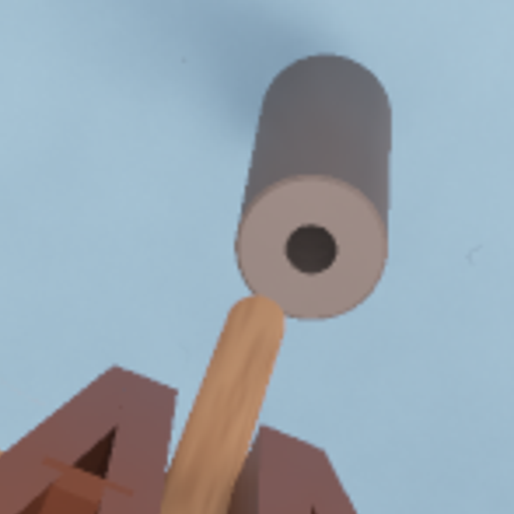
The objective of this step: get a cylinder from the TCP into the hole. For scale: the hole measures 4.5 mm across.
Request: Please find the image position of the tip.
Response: (256, 324)

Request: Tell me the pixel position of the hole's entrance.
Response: (311, 249)

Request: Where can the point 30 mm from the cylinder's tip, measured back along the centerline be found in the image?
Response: (207, 463)

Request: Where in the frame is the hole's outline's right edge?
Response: (336, 252)

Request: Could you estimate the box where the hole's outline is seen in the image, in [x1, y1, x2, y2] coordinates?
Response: [285, 224, 337, 274]

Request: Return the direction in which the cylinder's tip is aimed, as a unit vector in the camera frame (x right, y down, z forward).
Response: [0.04, -0.18, 0.98]

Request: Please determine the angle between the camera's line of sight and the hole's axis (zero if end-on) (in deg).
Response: 18.2 degrees

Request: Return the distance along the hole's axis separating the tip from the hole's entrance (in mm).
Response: 40.5 mm

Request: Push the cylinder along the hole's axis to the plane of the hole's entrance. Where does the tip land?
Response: (281, 163)

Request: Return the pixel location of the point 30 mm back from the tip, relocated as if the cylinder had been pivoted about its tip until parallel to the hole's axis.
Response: (229, 489)

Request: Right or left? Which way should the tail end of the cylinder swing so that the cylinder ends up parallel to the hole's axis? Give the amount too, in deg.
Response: right, 2.9 degrees

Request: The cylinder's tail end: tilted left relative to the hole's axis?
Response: yes

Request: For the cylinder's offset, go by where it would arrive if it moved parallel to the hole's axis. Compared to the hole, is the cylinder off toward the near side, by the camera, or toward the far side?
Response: Toward the near side, 7.3 mm.

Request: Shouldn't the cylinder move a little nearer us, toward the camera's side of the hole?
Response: No

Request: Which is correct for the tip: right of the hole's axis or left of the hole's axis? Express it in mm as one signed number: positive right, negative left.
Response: -3.5

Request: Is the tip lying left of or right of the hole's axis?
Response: left

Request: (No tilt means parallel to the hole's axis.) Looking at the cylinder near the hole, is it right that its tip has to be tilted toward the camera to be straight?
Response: Yes
